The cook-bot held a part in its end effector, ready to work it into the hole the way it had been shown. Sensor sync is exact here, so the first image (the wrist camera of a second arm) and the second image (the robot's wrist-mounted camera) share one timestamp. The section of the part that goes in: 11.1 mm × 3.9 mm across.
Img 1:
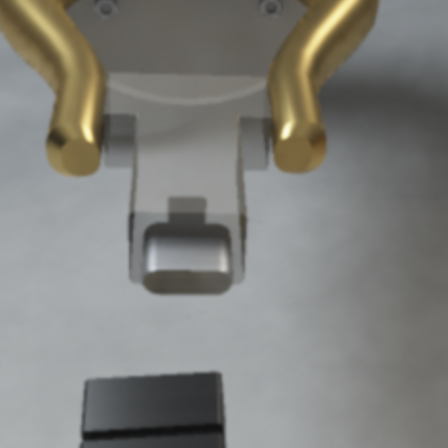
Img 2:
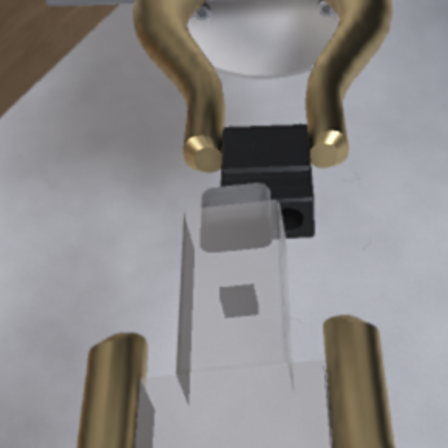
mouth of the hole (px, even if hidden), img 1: (156, 396)
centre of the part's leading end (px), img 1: (187, 282)
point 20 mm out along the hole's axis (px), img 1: (159, 279)
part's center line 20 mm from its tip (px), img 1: (187, 193)
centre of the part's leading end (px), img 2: (235, 193)
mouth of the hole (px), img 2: (267, 221)
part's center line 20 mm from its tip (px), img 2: (236, 298)
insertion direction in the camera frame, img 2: [-0.05, -0.60, 0.80]
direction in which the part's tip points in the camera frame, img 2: [-0.06, -0.72, 0.69]
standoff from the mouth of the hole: 7.1 mm
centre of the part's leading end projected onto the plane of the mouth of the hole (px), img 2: (236, 165)
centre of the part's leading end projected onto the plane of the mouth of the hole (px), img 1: (187, 327)
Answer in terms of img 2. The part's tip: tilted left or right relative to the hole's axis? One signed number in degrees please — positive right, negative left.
-0.9
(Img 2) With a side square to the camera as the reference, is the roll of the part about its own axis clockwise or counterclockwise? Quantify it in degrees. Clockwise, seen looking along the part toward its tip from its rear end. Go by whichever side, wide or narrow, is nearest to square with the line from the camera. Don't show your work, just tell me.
8.5 degrees counterclockwise
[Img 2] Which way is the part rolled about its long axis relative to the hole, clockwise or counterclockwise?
counterclockwise
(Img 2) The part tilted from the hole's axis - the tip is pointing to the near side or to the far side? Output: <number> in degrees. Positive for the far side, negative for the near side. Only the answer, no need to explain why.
-9.4
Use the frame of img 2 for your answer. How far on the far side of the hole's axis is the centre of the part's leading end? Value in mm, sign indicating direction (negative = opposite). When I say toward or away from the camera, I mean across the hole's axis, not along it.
-12.2
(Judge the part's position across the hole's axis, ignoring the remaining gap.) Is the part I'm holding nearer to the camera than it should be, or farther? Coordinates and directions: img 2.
It's nearer than it should be.
